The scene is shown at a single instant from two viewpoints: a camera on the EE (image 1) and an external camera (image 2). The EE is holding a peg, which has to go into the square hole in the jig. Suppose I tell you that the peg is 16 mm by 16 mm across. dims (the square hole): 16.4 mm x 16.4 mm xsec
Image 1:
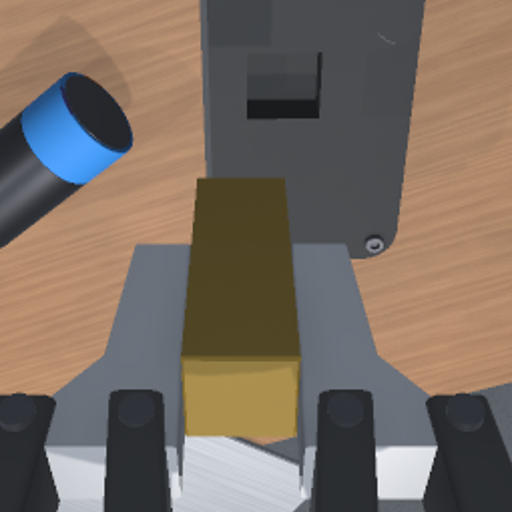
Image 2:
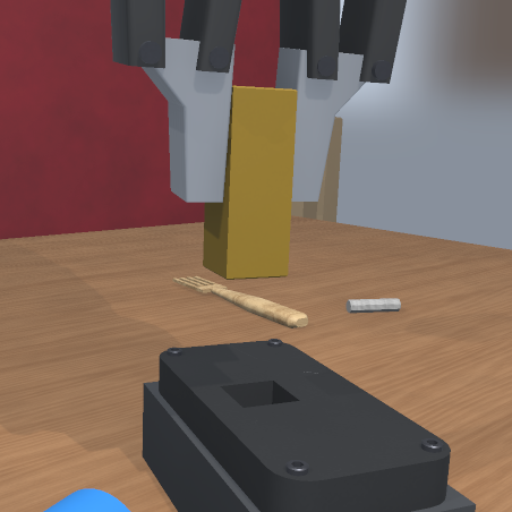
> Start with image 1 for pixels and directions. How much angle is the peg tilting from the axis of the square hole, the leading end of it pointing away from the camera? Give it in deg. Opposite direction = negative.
0
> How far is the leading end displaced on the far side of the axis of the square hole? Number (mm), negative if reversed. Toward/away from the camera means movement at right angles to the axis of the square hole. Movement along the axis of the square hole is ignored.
8.1
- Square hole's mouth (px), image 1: [284, 86]
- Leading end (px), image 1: [241, 212]
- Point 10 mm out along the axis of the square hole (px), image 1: [286, 107]
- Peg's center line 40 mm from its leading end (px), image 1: [240, 377]
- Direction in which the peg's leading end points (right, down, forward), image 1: [0.00, -0.51, 0.86]
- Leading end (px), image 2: [244, 272]
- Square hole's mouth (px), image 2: [259, 393]
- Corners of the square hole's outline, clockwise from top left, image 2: [219, 386], [273, 380], [300, 400], [243, 407]
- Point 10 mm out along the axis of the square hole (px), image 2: [260, 358]
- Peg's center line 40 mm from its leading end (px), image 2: [251, 106]
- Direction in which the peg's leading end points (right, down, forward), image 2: [-0.04, 0.98, 0.19]
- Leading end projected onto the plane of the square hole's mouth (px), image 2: [238, 409]
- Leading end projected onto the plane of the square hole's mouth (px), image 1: [241, 120]
